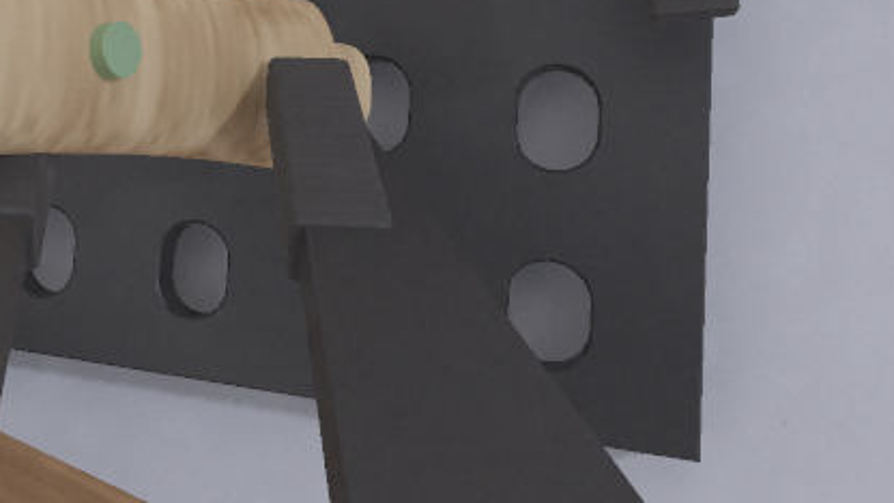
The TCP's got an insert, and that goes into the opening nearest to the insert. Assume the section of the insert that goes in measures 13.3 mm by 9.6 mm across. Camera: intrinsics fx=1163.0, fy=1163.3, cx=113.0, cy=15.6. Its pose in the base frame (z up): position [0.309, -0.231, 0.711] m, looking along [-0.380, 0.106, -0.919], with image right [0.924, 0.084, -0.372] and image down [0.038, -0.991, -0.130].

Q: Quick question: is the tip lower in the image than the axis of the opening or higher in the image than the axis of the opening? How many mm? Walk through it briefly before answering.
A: Tip at [342, 90], opening at [371, 105]
Gap along the axis ≈ 16.2 mm
Pushed straight in, it lands at [362, 98]
Its miss has a component of 7.8 px toward the top of the picture
Scale that way ≈ 6.44 px/mm
Offset = 7.8 / 6.44 = 1.2 mm
Answer: Higher, 1.2 mm
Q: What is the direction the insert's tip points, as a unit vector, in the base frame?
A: [0.37, 0.02, -0.93]
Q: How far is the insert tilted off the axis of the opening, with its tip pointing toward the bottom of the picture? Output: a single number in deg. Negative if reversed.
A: 1
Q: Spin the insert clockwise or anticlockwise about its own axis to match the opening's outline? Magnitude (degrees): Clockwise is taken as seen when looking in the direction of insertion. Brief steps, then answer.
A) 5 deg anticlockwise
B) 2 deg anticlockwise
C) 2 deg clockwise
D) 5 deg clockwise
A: Across its tip, its midline runs from [341, 47] to [343, 134]
Matched to the opening, that would run from [345, 47] to [340, 134]
So it's rolled about 5° anticlockwise
Answer: D
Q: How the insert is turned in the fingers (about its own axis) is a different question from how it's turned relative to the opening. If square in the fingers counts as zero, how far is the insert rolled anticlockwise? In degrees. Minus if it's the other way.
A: 2
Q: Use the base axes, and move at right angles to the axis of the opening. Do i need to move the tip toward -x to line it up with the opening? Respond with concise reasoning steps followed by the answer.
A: Move to the right ≈ 1.3 mm, along [1.00, 0.09, 0.00]
Move toward the bottom of the picture ≈ 1.2 mm, along [0.09, -1.00, 0.00]
x: 1.3 × 1.0 + 1.2 × 0.09 = 1.4 mm
Answer: No
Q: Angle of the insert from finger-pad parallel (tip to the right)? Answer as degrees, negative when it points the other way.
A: 41
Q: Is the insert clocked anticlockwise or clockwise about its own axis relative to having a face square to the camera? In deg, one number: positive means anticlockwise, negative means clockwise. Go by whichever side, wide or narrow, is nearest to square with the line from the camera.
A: 10
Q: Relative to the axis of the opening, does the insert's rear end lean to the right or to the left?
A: Left
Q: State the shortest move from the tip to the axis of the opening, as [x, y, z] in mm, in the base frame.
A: [1.4, -1.1, 0.0]
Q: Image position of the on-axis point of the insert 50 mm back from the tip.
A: [97, 58]
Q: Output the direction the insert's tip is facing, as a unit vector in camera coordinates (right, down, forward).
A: [0.69, 0.12, 0.71]
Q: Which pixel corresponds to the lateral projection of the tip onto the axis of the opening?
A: [351, 99]
